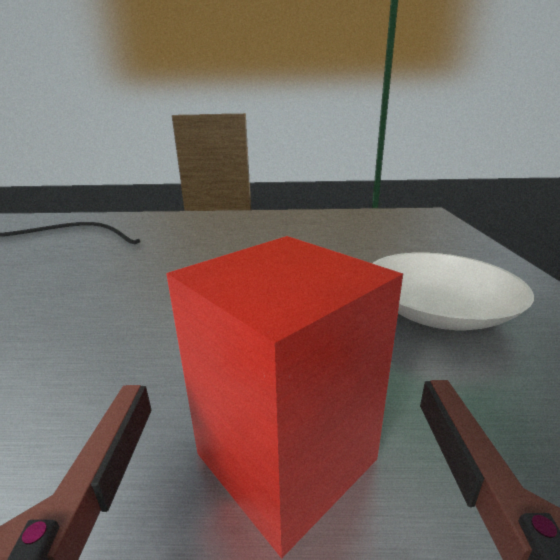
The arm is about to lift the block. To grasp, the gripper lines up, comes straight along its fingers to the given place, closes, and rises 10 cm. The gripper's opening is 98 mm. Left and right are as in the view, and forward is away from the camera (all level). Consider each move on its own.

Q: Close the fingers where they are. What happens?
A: It slips out as the fingers close.

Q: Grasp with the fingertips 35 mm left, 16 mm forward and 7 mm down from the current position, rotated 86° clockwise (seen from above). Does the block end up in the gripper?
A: No.

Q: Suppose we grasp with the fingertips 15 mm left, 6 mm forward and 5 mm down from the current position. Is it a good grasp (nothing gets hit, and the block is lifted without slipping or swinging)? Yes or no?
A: No
